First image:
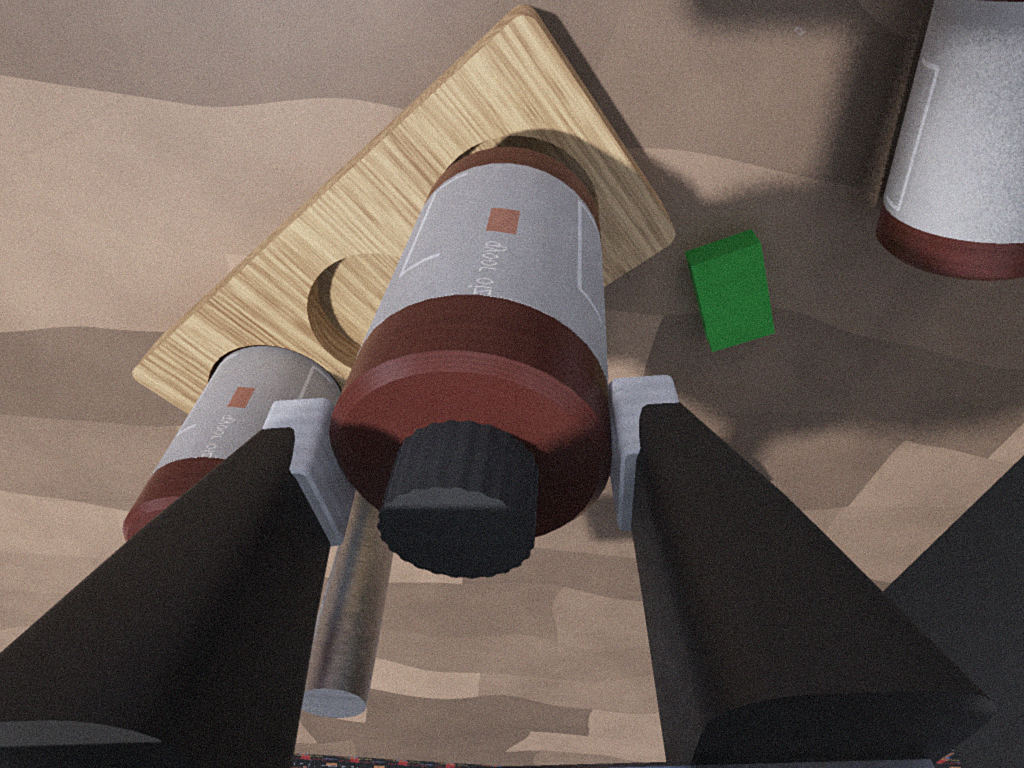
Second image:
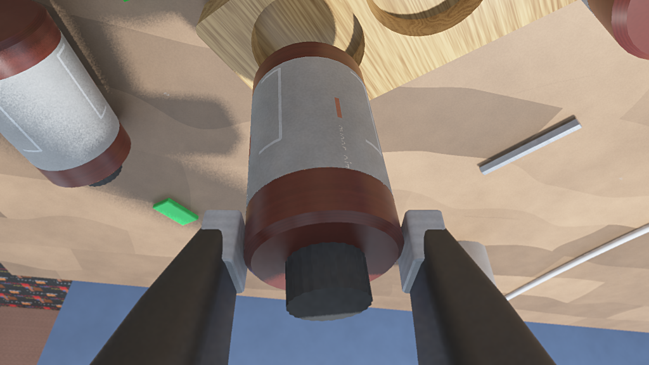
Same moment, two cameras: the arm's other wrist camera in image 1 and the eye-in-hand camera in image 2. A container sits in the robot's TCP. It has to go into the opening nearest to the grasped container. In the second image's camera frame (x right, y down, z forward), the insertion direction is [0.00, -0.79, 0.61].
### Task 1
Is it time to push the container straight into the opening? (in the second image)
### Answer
Not yet. Swing the container's back end 5° to the left, pivoting on its leading end. Shift the container 6 mm nearer to the camera. Then push it straight in.
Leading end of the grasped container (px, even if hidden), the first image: [511, 232]
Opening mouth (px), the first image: [515, 222]
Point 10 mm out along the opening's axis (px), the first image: [515, 239]
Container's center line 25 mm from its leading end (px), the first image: [501, 287]
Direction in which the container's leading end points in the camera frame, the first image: [0.09, -0.67, 0.74]
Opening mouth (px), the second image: [308, 48]
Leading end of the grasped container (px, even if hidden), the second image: [308, 89]
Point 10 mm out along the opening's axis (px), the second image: [307, 62]
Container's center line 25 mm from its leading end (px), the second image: [312, 132]
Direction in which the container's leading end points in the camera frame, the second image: [-0.09, -0.77, 0.63]
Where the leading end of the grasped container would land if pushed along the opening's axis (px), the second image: [309, 61]
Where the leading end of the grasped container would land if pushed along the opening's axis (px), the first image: [511, 202]
